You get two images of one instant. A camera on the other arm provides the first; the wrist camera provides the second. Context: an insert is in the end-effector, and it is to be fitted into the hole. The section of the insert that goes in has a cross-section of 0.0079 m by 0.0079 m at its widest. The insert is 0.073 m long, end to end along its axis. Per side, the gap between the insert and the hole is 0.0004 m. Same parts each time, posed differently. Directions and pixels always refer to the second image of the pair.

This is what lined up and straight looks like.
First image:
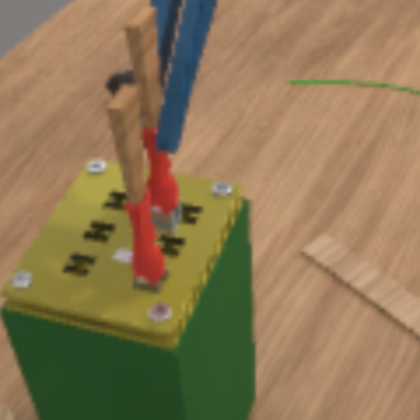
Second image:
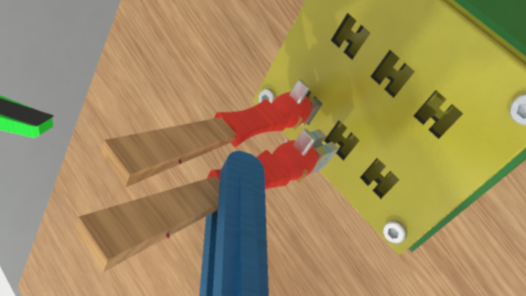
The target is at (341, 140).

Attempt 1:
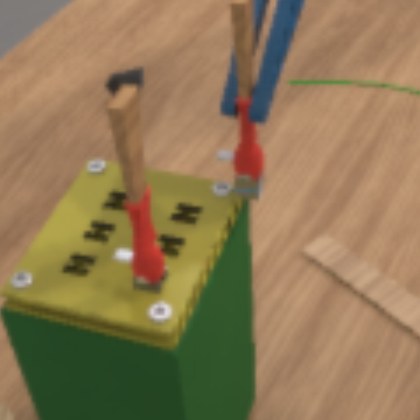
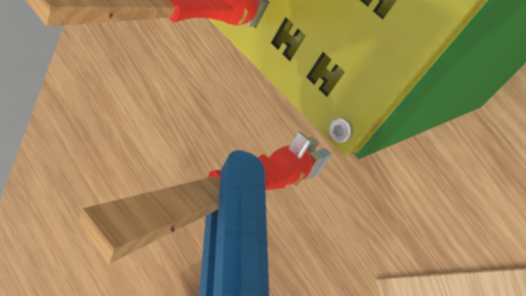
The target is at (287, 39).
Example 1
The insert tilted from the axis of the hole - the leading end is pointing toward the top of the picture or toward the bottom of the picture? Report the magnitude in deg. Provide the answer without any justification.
0.0 degrees
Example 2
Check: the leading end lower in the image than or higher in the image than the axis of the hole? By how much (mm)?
33.3 mm lower
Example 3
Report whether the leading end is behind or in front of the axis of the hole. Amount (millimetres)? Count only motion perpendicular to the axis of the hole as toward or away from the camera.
4.7 mm in front
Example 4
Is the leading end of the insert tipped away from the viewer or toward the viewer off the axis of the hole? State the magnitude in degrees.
0.0 degrees
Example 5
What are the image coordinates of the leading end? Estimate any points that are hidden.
(316, 155)
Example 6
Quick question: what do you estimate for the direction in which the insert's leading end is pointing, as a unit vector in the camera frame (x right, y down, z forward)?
[0.67, -0.26, 0.69]
